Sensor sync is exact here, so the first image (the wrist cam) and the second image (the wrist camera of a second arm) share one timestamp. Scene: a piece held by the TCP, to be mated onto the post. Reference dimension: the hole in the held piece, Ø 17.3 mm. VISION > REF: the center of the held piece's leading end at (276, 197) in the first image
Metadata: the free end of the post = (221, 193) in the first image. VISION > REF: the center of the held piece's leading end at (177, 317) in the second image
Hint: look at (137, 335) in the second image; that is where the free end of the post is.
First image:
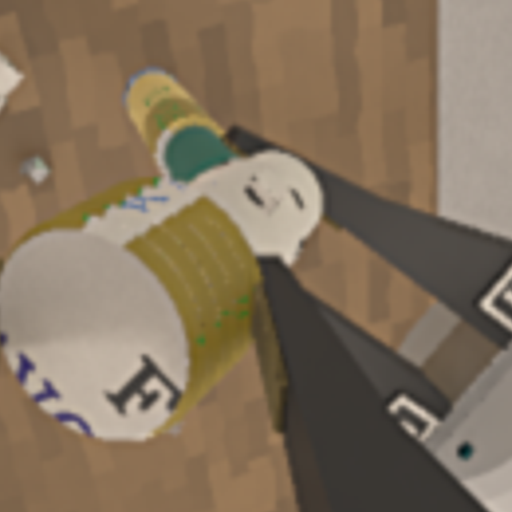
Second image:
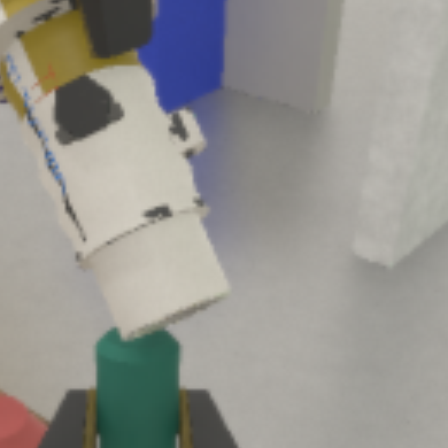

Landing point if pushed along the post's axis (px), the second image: (176, 353)
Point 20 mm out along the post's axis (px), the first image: (239, 217)
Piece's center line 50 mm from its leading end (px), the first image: (173, 274)
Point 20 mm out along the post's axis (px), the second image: (137, 235)
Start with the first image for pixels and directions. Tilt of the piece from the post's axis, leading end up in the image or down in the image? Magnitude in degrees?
Up, 3°
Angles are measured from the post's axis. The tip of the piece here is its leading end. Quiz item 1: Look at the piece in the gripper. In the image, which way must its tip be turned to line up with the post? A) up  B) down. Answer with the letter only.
B
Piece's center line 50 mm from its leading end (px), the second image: (69, 67)
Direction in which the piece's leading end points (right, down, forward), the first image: [0.48, -0.31, 0.82]
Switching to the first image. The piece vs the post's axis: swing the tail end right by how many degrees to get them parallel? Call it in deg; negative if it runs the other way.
36
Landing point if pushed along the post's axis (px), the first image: (269, 189)
